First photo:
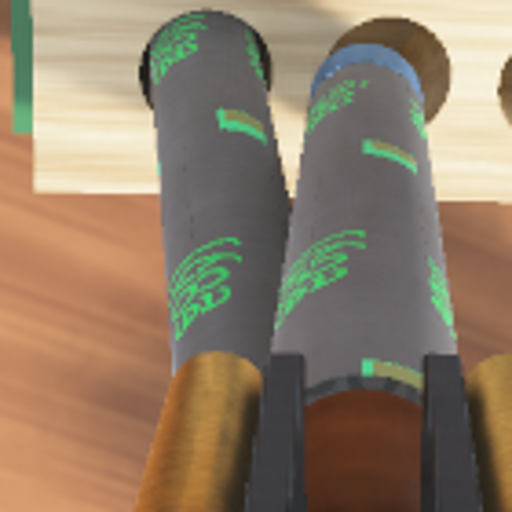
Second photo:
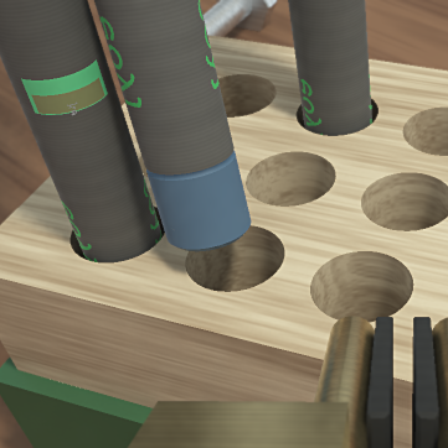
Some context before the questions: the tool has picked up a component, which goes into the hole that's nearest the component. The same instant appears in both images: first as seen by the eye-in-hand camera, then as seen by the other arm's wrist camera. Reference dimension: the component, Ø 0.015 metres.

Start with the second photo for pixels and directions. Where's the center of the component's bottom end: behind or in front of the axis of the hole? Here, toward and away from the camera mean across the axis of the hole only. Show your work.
The second photo: leading end at (210, 233), hole at (235, 257)
The first photo: leading end at (365, 98), hole at (386, 80)
Let g be the gap along the axis, d the offset away from the second photo's camera, and s the offset to the right in the second photo
s ≈ -3.2 mm
In the second photo it looks 5.0 mm out along the axis: 0.76 g + 0.65 d + 0.01 s = 5.0
In the first photo it looks 1.2 mm out along the axis: 0.4 g - 0.9 d - 0.19 s = 1.2
Solving: g = 5.2 mm, d = 1.7 mm
Final answer: Behind

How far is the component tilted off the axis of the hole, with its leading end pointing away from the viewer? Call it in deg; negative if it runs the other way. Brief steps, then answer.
If it were straight, the component would be seen about 51° from end-on
It's seen about 65° from end-on
Its rear end leans 65 - 51 = 14° away from the viewer, so its leading end points toward the viewer
Final answer: -14

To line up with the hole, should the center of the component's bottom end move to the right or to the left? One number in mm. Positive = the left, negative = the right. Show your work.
Leading end at (210, 233), hole at (235, 257)
Gap along the axis ≈ 5.2 mm
Pushed straight in, it lands at (216, 255)
Its miss has a component of 17.9 px to the left
Scale that way ≈ 5.57 px/mm
Offset = 17.9 / 5.57 = 3.2 mm
Final answer: -3.2

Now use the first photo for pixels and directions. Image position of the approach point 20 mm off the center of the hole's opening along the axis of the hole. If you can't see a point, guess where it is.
(408, 139)

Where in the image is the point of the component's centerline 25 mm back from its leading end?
(365, 140)

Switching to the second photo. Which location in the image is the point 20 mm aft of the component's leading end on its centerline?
(181, 124)

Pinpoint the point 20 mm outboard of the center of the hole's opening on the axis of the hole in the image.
(213, 165)

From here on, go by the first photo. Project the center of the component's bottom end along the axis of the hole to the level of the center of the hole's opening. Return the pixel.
(360, 83)
